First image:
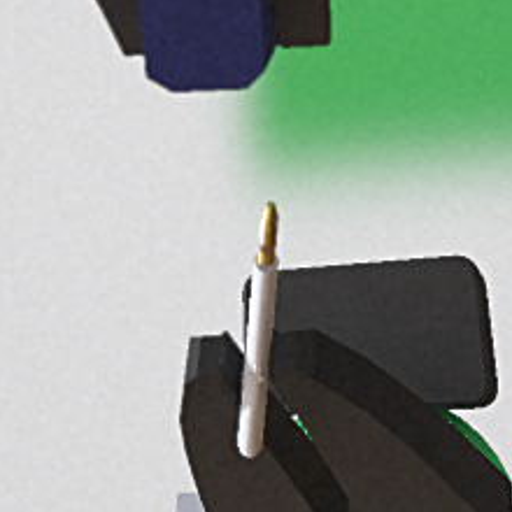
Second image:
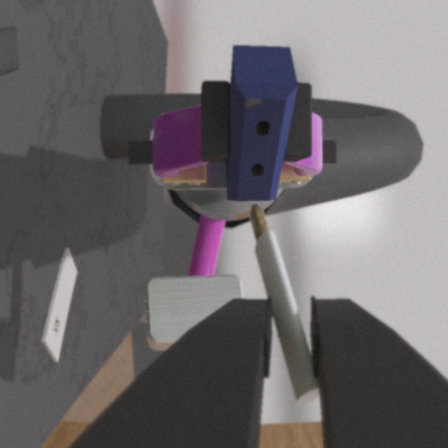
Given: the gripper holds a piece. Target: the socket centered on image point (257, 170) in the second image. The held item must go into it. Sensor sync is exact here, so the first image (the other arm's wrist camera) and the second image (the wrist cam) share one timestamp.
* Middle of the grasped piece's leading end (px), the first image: (271, 203)
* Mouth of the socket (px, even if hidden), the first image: (223, 71)
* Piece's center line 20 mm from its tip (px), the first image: (260, 328)
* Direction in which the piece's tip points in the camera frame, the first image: [0.08, -0.98, -0.21]
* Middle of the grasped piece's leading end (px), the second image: (254, 207)
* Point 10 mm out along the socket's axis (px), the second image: (260, 201)
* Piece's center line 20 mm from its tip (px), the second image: (279, 295)
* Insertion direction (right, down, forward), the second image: [-0.11, -0.86, 0.50]
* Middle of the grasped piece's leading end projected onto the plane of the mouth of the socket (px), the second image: (247, 127)
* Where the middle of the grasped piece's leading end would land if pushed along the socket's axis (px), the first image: (261, 51)
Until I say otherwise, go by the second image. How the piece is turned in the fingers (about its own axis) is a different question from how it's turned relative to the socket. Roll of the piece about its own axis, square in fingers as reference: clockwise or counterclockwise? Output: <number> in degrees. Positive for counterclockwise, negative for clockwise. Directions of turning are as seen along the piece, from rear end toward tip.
-12
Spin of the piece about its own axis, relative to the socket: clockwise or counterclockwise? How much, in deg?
4° clockwise
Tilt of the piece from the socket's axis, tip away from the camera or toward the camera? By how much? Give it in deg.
1° toward
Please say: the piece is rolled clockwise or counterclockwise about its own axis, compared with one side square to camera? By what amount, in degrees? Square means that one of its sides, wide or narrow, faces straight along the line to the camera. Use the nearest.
18° clockwise
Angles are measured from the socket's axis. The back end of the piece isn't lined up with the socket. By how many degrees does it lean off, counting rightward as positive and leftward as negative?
+9°
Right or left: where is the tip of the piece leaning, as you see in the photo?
left
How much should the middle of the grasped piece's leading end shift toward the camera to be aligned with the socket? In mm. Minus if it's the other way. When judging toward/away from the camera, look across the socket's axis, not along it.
-15.2
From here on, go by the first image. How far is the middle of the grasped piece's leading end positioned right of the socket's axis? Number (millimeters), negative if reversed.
5.4
